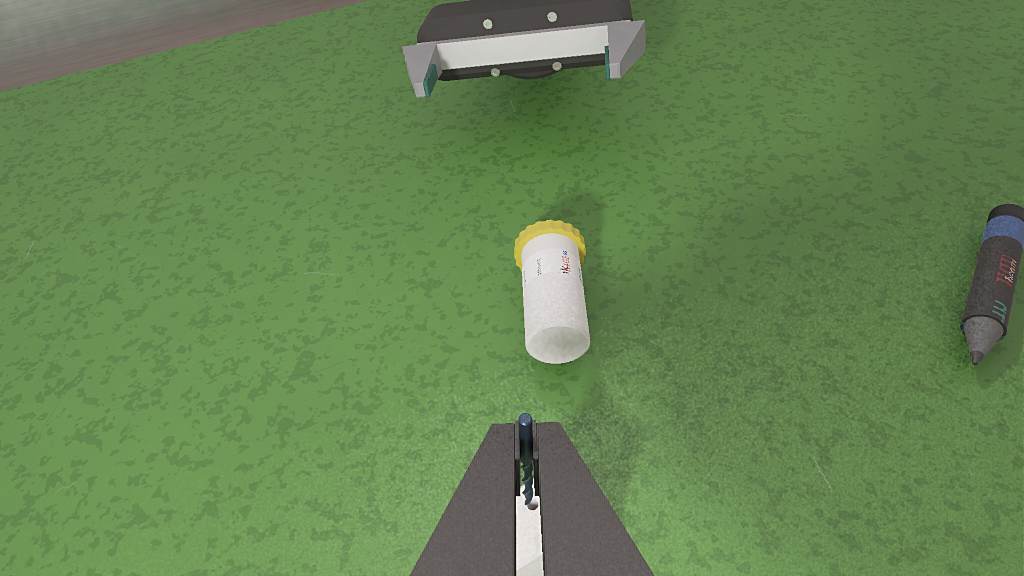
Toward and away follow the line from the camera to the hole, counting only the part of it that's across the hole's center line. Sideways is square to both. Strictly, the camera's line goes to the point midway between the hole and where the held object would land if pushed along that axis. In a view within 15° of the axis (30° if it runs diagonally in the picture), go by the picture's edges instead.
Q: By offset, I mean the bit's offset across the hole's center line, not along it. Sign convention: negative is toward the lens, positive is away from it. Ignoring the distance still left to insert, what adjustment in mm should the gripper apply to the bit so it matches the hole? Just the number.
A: 2
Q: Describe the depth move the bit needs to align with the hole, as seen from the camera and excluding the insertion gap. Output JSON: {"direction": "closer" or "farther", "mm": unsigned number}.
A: {"direction": "farther", "mm": 2}
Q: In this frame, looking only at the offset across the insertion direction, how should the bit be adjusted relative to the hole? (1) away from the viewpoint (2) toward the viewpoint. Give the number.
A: 1
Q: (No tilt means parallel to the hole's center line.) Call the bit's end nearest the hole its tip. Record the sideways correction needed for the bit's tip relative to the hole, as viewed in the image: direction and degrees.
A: Right, 10°
